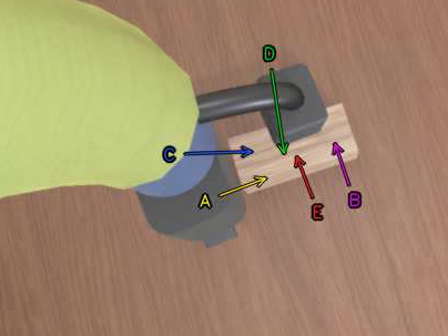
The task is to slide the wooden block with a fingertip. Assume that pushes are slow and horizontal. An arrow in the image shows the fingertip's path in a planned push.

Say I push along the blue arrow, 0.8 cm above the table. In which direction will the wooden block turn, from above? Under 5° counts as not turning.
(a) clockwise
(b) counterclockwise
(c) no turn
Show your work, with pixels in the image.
The push goes from [185, 153] to [251, 151].
In the image, it goes mostly right.
The center of mass is at [294, 149].
The push's line passes through the center of mass.
Pushing right, through the center of mass, slides it with almost no turn.
Answer: c
